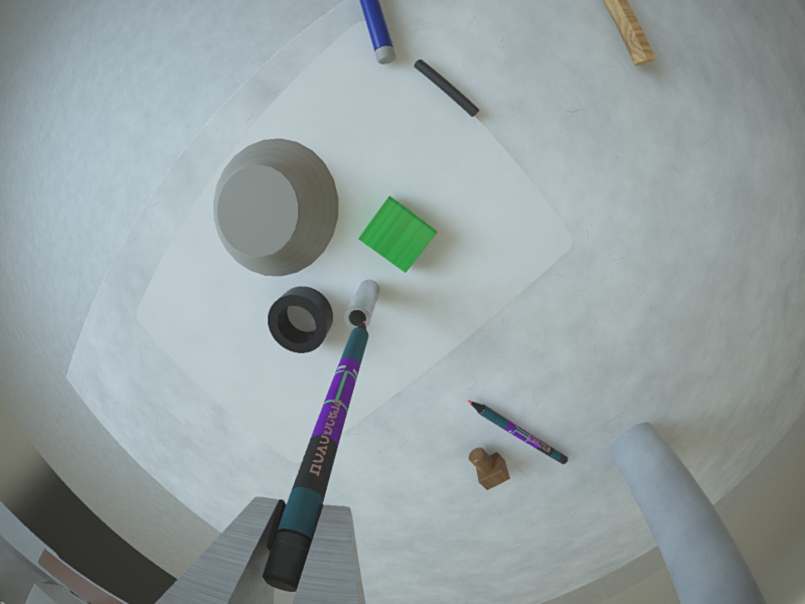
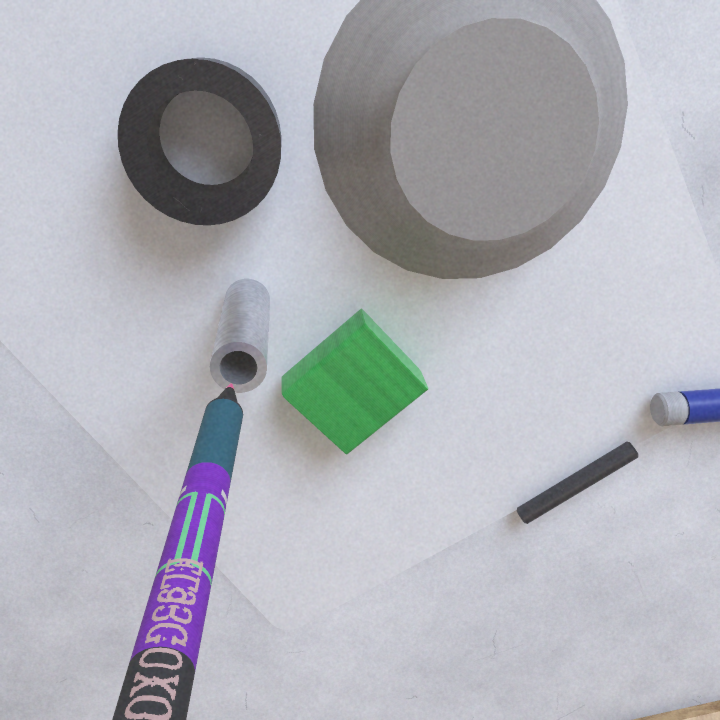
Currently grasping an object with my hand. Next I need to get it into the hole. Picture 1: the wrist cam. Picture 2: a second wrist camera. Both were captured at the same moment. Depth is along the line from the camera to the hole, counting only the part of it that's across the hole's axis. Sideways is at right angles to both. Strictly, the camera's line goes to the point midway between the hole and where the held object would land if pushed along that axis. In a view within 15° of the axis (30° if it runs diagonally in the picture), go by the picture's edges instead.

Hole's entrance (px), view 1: (357, 318)
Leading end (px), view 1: (364, 321)
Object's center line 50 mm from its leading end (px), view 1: (347, 371)
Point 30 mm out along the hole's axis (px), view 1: (347, 341)
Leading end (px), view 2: (231, 385)
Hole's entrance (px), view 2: (238, 367)
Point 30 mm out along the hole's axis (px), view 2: (231, 423)
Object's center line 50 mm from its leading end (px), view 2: (205, 492)
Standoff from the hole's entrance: 0.0024 m
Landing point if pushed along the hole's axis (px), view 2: (231, 381)
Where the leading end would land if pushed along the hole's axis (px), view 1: (364, 320)
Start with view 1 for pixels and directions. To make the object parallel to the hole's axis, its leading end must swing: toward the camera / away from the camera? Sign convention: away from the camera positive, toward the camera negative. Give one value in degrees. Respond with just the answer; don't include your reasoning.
2
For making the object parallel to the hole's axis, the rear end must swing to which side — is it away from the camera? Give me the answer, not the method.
No
